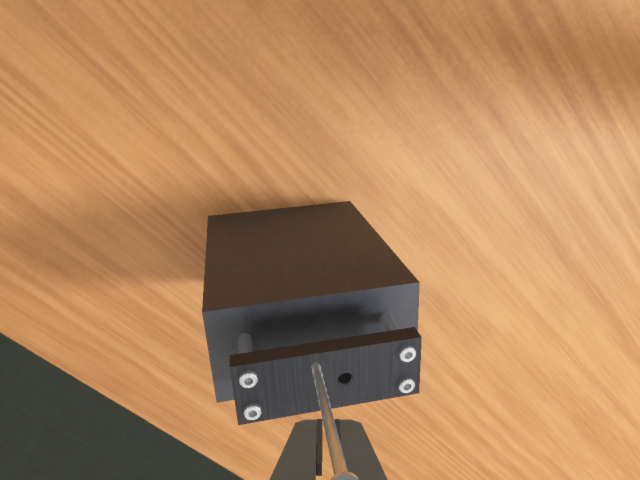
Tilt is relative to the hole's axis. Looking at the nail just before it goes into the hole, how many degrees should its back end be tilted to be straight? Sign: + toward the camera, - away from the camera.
-17°

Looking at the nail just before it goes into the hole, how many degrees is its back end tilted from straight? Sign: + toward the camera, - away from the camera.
+17°

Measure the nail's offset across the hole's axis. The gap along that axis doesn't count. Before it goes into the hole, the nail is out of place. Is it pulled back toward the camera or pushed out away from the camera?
Pulled back

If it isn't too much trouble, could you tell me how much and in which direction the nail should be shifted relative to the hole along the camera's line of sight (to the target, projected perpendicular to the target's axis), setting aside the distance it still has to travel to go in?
14.0 mm away from the camera

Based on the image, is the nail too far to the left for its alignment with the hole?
Yes

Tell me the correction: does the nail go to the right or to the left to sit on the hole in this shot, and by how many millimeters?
To the right, 8.0 millimeters

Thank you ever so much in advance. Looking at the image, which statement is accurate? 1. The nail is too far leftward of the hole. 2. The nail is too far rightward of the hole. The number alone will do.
1
